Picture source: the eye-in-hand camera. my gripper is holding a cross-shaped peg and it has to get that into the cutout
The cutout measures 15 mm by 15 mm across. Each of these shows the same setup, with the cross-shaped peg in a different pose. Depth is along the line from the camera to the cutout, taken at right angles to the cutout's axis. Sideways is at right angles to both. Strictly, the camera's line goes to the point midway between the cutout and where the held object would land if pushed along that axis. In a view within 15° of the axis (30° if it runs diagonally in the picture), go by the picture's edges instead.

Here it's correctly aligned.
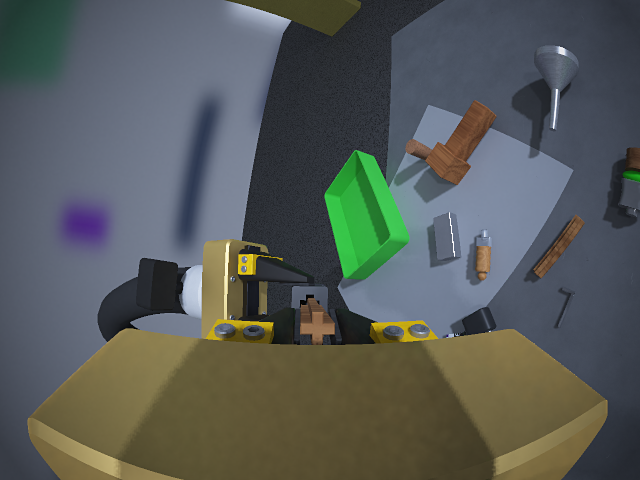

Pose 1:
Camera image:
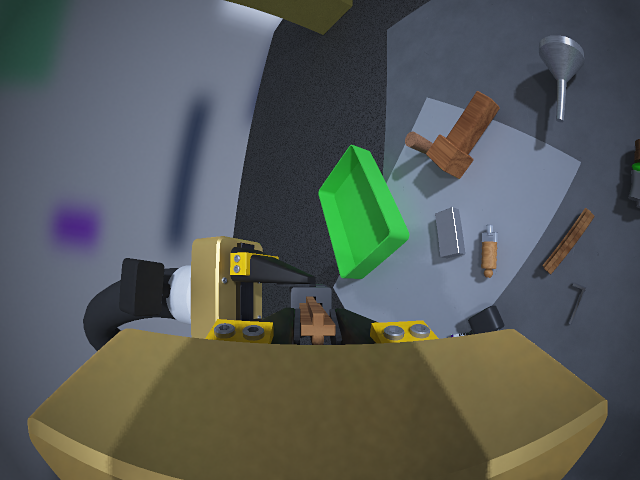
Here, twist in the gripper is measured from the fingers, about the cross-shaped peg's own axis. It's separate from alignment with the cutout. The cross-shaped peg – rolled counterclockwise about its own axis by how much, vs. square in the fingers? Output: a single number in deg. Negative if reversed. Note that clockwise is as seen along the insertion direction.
0
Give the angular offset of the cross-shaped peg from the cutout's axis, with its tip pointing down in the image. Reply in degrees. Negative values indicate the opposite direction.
-1
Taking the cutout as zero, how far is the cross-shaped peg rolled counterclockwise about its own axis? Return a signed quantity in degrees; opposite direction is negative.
-1
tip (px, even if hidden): (309, 306)
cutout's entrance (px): (311, 307)

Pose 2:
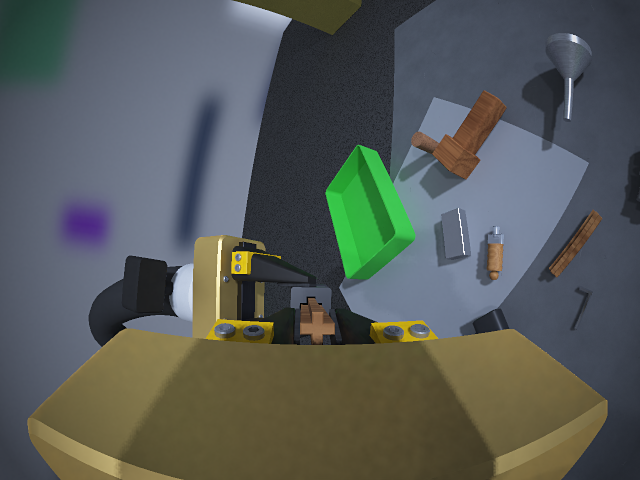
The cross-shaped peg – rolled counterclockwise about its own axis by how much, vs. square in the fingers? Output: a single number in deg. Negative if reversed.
0
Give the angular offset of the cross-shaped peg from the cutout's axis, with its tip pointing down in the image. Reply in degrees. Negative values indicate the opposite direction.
0
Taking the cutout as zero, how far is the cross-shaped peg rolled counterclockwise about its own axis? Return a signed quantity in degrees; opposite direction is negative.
0
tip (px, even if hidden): (311, 308)
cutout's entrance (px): (310, 307)

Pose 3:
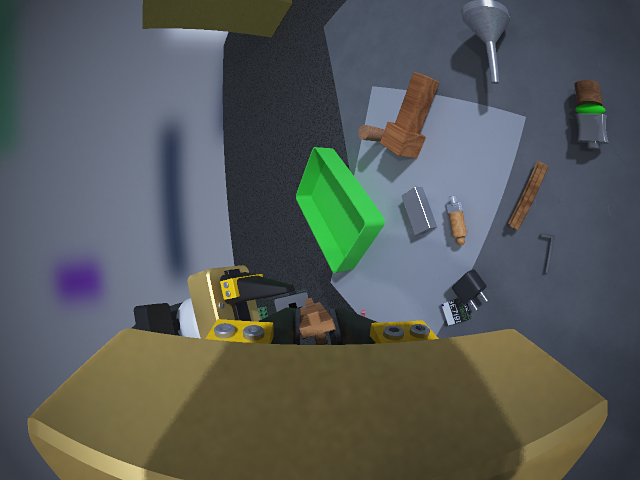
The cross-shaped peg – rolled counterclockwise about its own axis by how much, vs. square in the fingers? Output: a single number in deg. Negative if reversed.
+18
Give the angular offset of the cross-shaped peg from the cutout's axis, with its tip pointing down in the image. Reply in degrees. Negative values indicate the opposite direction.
0
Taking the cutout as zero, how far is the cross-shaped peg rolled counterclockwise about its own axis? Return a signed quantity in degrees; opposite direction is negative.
+3
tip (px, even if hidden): (310, 308)
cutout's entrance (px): (294, 312)

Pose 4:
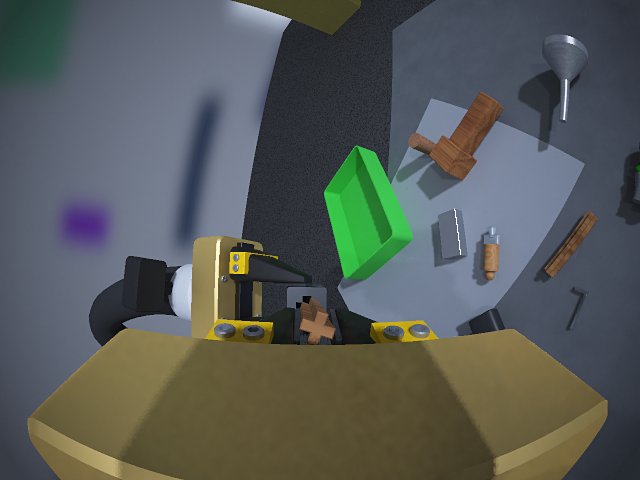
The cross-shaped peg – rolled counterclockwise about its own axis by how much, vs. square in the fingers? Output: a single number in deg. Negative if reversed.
-17
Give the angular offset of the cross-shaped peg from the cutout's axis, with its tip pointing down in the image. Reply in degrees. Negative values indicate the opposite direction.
0
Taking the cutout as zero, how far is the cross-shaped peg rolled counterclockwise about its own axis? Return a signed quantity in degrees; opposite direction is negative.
-17
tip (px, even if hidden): (310, 308)
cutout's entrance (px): (306, 306)

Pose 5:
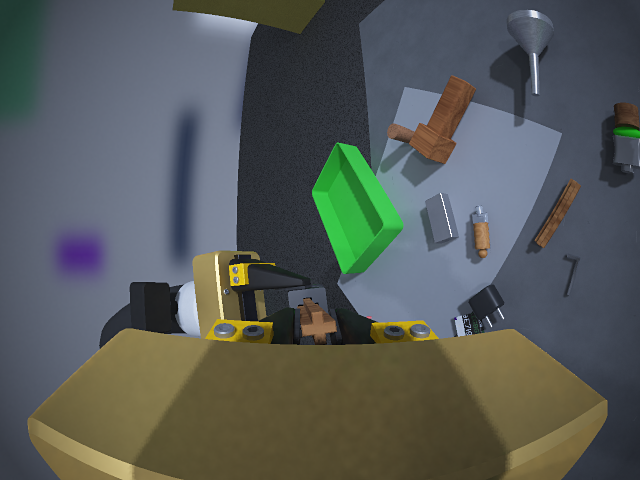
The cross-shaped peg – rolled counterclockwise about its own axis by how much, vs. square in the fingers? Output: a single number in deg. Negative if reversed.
+8
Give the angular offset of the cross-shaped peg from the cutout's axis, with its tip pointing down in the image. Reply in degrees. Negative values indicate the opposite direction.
0
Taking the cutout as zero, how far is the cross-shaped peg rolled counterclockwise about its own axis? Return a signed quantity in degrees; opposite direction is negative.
+1
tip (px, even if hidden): (307, 308)
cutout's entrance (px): (308, 307)

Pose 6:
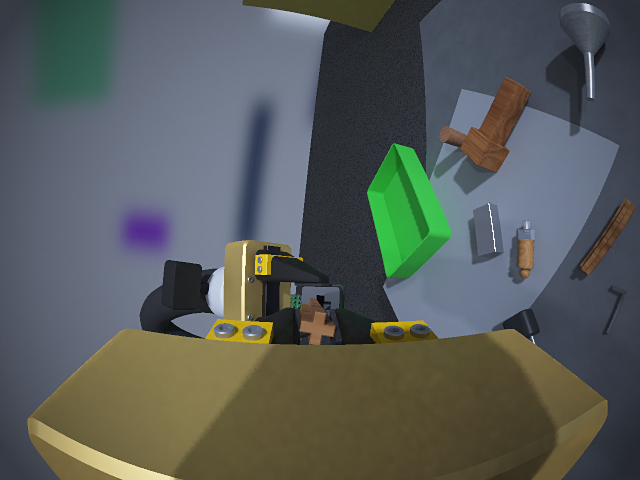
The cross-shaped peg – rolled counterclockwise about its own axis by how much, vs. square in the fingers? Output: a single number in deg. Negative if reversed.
-9
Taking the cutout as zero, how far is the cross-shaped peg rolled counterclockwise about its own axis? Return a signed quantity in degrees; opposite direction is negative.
-9
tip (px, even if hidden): (310, 308)
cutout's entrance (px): (320, 305)

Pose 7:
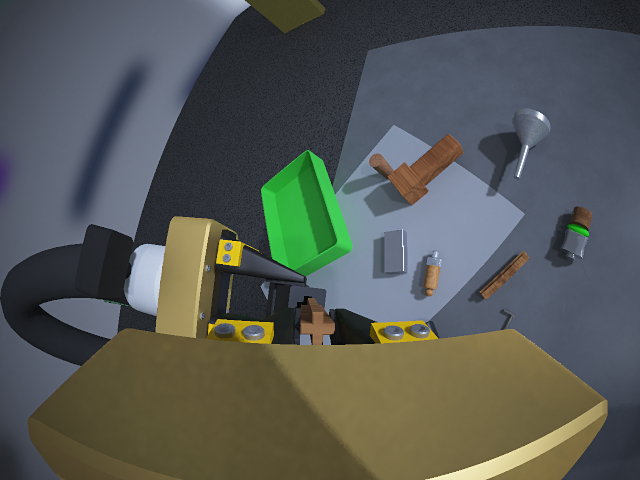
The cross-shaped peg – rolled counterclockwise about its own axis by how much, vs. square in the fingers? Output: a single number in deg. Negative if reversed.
0
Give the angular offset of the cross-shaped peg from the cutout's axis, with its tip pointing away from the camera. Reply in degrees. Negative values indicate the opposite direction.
+23
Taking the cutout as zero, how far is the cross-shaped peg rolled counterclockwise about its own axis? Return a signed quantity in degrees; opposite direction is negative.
+6
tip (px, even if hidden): (310, 308)
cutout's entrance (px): (306, 307)
